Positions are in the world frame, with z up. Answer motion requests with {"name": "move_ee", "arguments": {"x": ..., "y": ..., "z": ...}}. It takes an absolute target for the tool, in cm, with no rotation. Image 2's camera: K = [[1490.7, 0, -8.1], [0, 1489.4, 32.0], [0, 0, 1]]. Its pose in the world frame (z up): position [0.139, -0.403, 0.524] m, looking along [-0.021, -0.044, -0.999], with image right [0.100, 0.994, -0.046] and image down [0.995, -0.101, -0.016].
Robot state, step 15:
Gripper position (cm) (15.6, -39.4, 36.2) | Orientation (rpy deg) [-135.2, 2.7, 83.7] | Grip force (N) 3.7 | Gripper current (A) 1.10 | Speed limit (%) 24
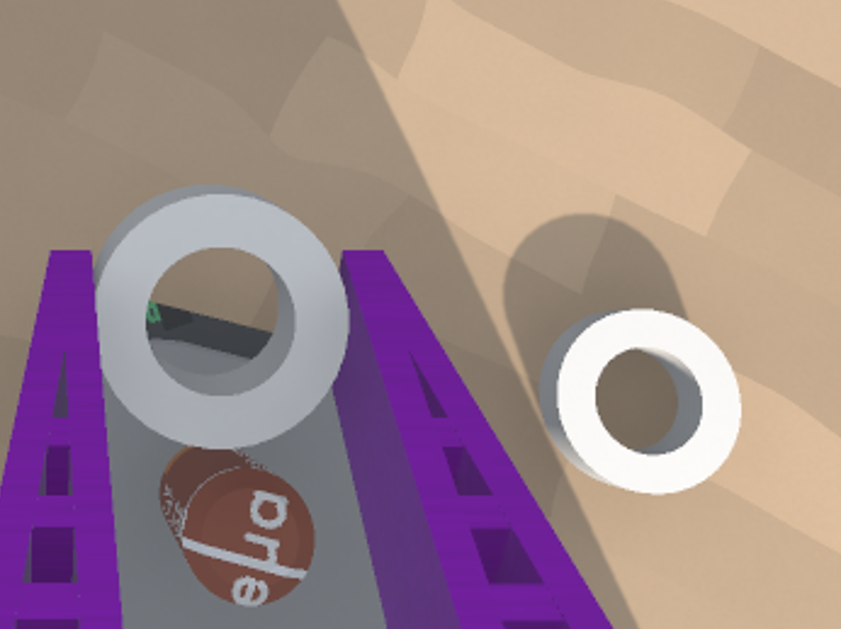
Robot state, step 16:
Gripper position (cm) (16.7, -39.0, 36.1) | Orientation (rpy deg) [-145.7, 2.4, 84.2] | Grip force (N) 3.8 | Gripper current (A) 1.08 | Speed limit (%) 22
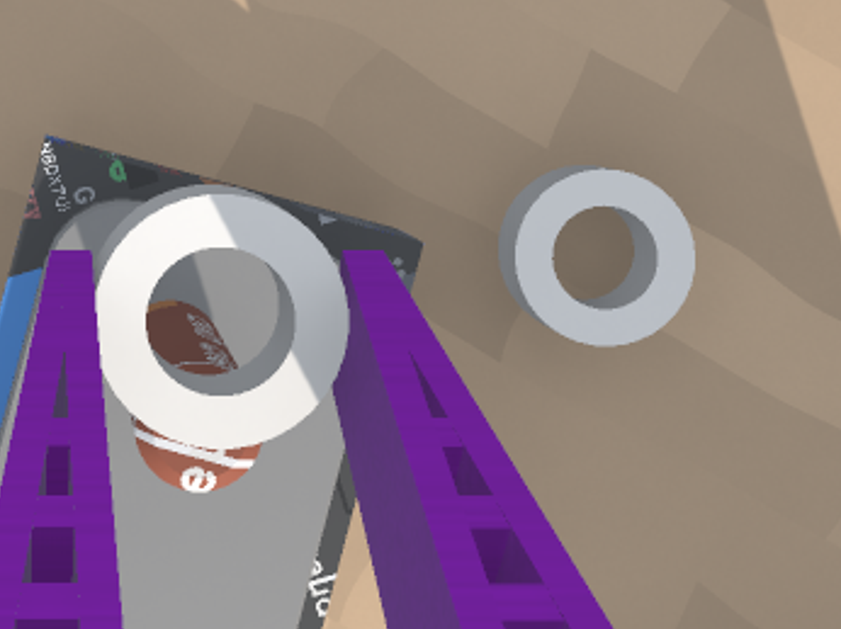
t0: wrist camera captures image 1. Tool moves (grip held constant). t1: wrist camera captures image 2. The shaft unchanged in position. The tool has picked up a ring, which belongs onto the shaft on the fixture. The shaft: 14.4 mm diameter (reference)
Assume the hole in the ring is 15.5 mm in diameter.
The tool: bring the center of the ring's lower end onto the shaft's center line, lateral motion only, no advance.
{"name": "move_ee", "arguments": {"x": 18.1, "y": -39.2, "z": 36.1}}
